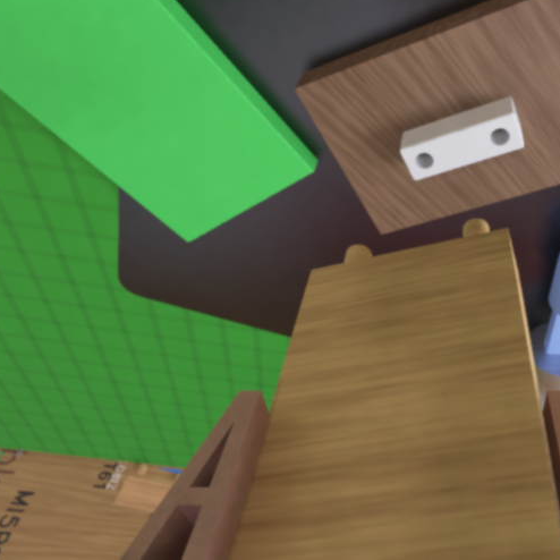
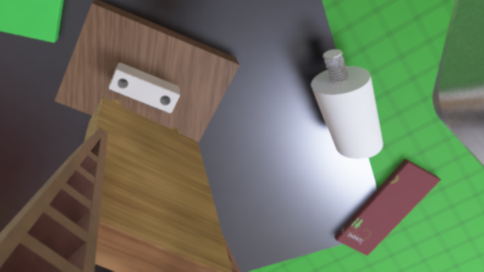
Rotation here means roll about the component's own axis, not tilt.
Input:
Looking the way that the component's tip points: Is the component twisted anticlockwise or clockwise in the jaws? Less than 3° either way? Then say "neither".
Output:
anticlockwise
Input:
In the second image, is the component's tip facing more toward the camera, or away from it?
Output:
away
